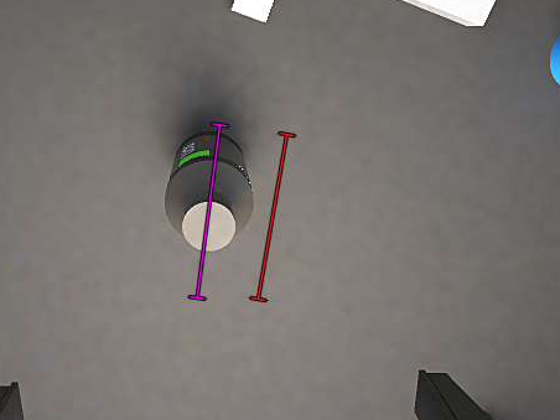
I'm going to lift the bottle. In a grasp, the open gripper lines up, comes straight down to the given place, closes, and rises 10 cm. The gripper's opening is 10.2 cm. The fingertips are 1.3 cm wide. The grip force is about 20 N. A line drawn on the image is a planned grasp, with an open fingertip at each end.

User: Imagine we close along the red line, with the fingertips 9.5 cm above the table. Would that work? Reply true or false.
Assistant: false
